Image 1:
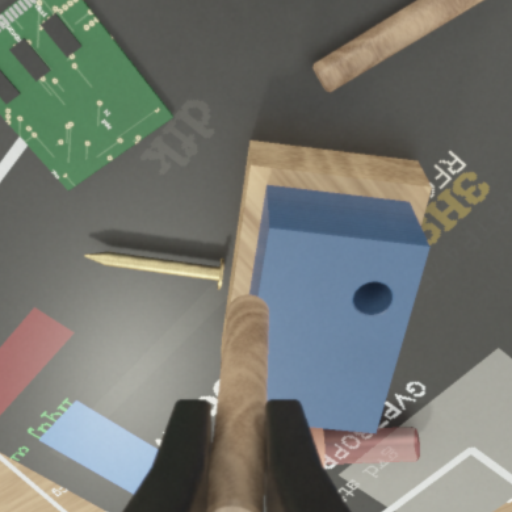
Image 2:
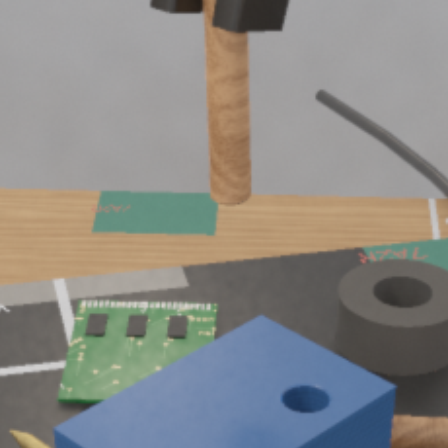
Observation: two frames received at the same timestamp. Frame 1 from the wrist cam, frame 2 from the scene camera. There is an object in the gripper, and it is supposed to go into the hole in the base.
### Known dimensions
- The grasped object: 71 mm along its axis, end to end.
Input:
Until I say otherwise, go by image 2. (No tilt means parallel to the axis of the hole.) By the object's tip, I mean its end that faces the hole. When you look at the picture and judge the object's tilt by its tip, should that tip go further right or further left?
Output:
The tip should go further left.

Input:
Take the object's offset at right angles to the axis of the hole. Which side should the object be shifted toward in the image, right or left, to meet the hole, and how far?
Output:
Right, 21.0 mm

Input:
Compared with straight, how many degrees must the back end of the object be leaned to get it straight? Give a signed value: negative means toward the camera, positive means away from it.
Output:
-2°

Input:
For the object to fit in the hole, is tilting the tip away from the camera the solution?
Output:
Yes

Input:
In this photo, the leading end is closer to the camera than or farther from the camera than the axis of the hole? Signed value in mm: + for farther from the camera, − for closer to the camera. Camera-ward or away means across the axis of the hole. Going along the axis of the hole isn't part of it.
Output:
39.2

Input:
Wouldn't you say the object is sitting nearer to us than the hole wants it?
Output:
No
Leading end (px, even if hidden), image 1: (248,310)
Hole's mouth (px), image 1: (373,299)
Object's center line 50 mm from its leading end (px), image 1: (239,442)
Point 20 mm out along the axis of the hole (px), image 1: (383,335)
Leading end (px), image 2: (230,197)
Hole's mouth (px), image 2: (306,398)
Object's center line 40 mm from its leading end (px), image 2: (226,45)
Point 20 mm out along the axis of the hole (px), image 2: (309,332)
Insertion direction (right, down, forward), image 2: [0.00, 0.73, 0.68]
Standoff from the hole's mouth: 36.1 mm
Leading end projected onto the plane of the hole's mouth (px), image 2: (230,315)
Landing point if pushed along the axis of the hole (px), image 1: (247,245)
